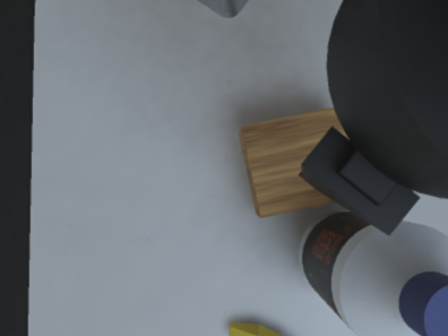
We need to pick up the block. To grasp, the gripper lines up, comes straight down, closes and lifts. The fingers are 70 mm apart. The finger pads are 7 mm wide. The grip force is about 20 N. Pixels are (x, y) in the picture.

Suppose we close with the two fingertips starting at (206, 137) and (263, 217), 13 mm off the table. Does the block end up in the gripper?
No.
